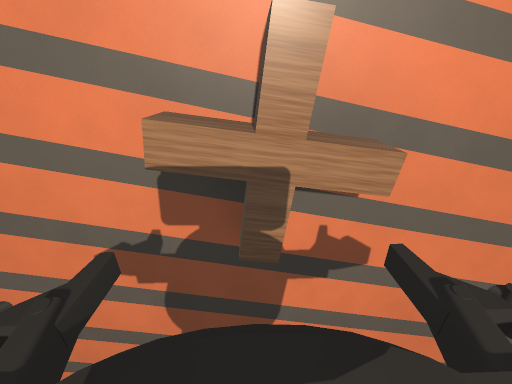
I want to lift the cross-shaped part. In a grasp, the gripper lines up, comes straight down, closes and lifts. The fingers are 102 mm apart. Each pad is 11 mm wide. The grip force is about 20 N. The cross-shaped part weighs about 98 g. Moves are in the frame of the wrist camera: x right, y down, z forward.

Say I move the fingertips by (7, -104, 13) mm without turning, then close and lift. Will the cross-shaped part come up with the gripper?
Yes.

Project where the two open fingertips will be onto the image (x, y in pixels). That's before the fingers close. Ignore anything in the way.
(151, 13) and (384, 11)
